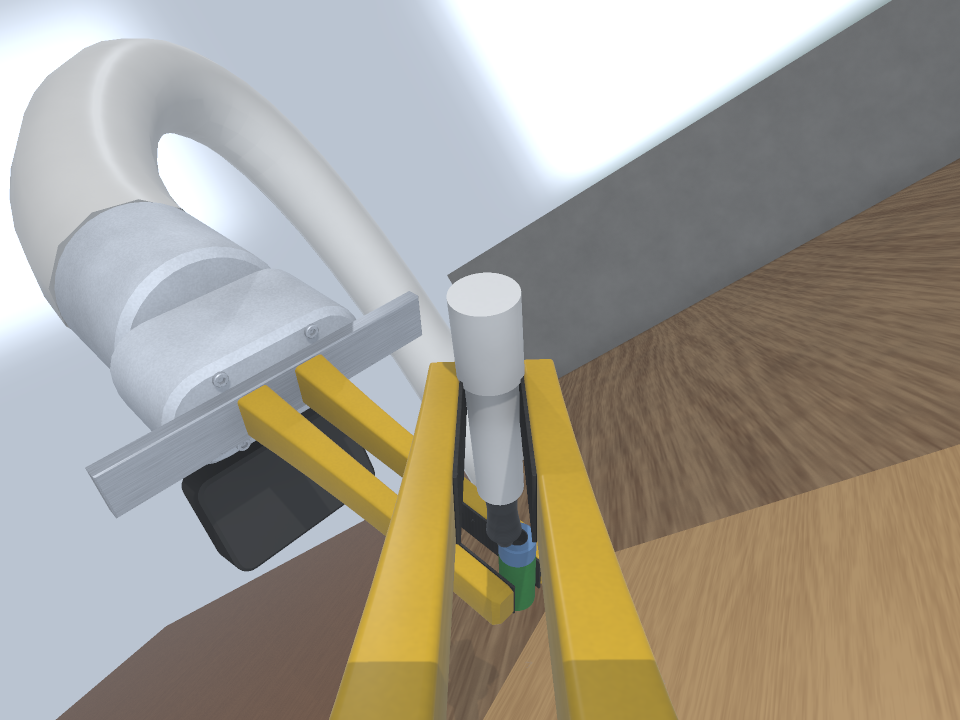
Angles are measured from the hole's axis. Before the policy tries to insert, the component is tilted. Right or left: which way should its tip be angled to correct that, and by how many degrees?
Left, 2 degrees
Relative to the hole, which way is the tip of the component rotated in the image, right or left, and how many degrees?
Right, 2 degrees
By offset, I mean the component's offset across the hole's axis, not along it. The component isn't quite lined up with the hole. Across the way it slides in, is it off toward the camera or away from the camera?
toward
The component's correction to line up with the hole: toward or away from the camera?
Away
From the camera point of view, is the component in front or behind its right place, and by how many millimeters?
In front, 2 mm
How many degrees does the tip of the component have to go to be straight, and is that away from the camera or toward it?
3°, toward the camera
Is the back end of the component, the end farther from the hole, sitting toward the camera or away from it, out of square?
Toward the camera
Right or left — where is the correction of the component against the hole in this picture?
Right
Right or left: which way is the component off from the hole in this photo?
It's off to the left.
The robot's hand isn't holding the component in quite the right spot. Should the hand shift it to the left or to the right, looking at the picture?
It should shift it to the right.
